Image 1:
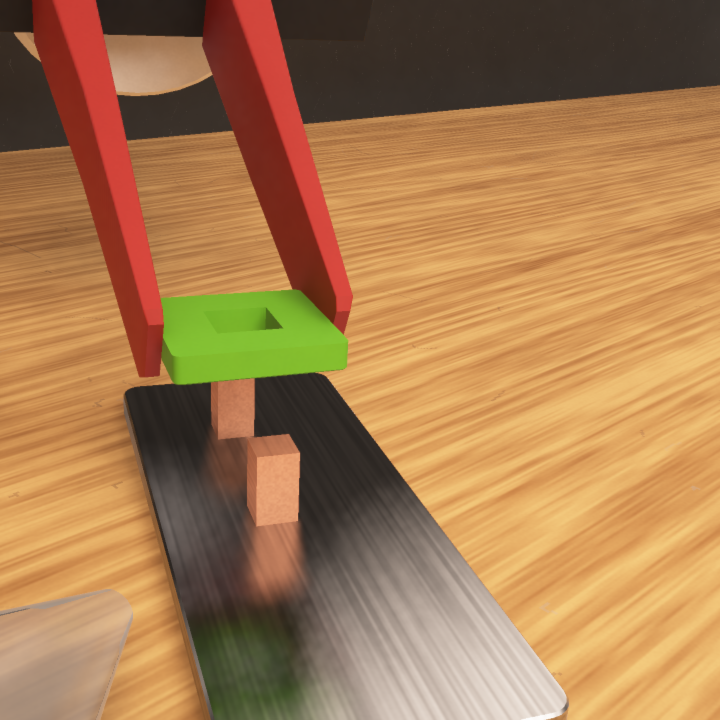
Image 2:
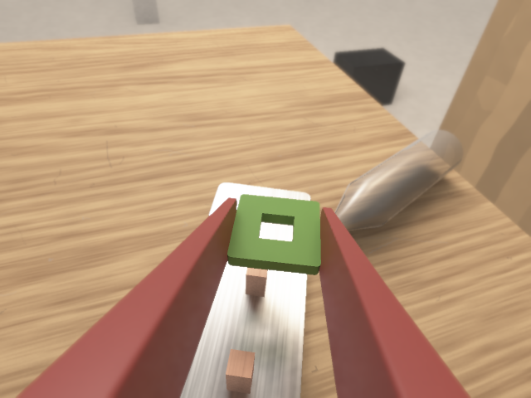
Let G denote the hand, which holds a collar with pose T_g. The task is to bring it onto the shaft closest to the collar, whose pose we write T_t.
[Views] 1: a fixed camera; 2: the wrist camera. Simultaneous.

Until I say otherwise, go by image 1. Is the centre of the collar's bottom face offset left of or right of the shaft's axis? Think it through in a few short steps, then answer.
Lower end at (242, 346), shaft at (273, 445)
Gap along the axis ≈ 21.8 mm
Pushed straight on, it lands at (241, 448)
Its miss has a component of 31.4 px left
Scale that way ≈ 5.03 px/mm
Offset = 31.4 / 5.03 = 6.2 mm
=> left
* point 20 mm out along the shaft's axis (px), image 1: (275, 352)
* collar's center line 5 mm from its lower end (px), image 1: (242, 321)
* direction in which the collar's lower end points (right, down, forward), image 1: [-0.05, 0.93, 0.37]
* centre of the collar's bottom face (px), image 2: (276, 236)
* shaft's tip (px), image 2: (257, 267)
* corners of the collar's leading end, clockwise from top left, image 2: (240, 202), (317, 210), (318, 276), (227, 265)
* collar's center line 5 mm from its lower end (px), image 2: (276, 227)
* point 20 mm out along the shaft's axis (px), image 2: (259, 237)
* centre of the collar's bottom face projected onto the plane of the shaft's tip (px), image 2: (272, 269)
